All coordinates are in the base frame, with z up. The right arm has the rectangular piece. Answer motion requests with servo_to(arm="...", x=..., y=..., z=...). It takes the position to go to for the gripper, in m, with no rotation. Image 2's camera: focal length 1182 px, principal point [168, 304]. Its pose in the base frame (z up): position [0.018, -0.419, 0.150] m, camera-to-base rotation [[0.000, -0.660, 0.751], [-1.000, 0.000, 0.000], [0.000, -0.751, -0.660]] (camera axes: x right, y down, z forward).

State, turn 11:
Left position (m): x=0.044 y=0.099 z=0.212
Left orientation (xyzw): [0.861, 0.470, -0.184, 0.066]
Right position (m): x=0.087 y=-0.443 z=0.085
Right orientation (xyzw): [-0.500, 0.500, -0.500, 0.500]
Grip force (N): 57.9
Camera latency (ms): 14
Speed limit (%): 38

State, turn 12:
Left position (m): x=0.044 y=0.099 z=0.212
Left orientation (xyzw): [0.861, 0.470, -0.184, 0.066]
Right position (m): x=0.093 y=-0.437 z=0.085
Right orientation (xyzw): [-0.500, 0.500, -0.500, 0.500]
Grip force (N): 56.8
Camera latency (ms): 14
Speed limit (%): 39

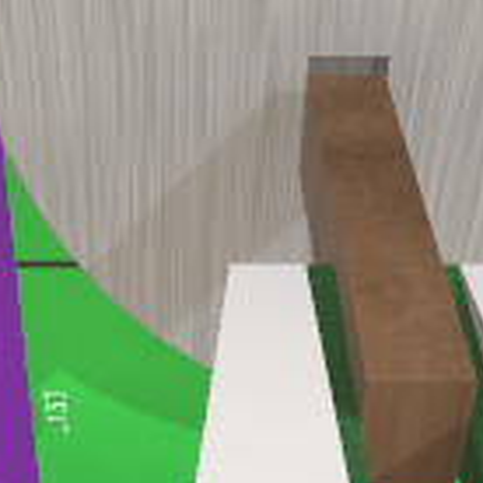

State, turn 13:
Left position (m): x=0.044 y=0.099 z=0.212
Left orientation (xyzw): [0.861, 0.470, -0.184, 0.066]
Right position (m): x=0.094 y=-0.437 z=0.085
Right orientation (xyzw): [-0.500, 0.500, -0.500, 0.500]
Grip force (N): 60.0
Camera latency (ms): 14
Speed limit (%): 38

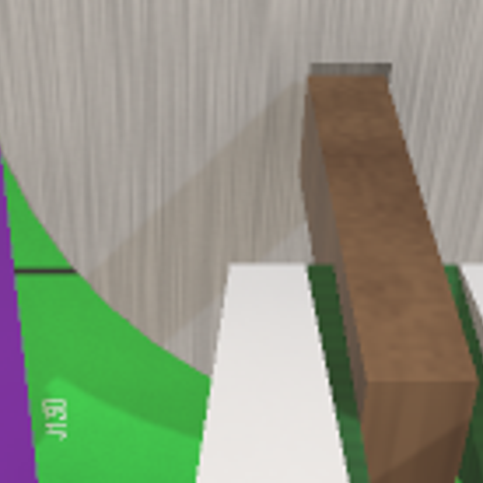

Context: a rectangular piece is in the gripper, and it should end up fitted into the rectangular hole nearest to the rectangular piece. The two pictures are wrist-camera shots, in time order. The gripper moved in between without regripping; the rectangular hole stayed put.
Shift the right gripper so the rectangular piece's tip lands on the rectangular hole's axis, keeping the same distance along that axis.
servo_to(arm="right", x=0.094, y=-0.438, z=0.085)
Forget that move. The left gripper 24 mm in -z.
servo_to(arm="left", x=0.044, y=0.099, z=0.188)
